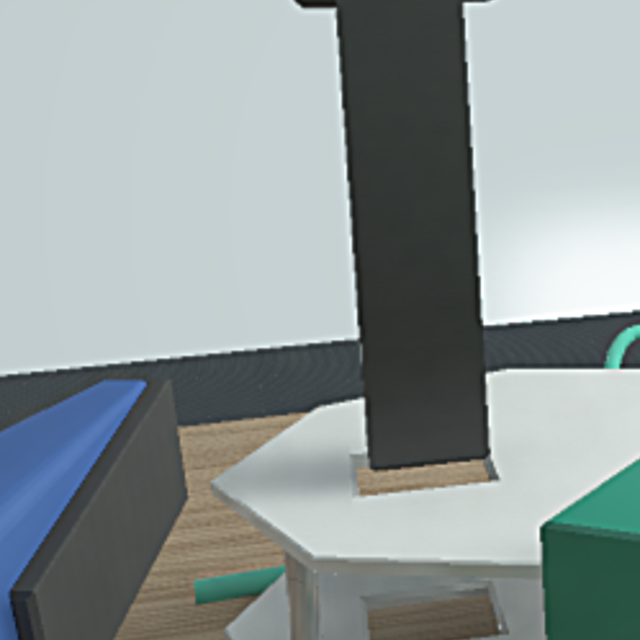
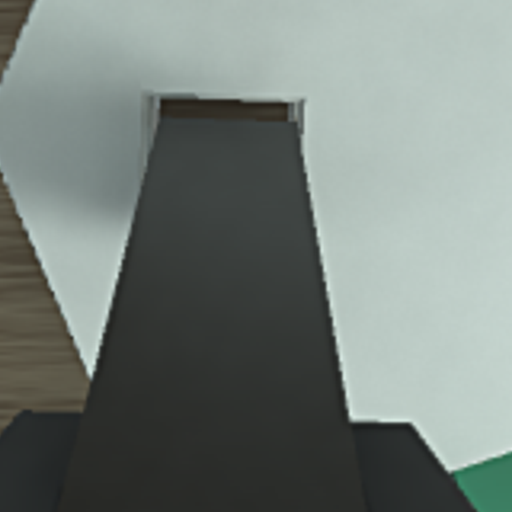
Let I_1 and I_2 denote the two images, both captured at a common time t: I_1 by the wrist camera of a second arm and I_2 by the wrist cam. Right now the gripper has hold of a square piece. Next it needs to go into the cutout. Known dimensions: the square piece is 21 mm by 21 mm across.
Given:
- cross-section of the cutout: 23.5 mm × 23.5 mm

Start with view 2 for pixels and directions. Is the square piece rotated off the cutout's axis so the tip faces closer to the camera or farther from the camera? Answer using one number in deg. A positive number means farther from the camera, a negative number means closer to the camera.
0.0

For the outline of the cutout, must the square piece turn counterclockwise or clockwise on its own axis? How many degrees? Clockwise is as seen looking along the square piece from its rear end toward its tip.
0.0°
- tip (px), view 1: (426, 450)
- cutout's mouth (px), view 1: (422, 467)
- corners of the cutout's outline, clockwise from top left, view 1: (355, 455), (479, 442), (494, 479), (358, 495)
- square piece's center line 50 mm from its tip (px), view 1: (408, 175)
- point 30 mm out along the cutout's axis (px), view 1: (411, 305)
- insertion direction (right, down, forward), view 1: [0.05, 0.99, 0.12]
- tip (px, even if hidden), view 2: (225, 183)
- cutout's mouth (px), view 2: (220, 173)
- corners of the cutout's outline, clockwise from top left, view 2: (147, 98), (298, 103), (291, 245), (144, 240)
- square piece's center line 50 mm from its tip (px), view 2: (220, 321)
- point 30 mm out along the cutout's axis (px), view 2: (216, 241)
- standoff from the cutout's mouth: 3.3 mm
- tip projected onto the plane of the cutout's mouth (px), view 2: (226, 177)
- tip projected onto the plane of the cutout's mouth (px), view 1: (427, 467)
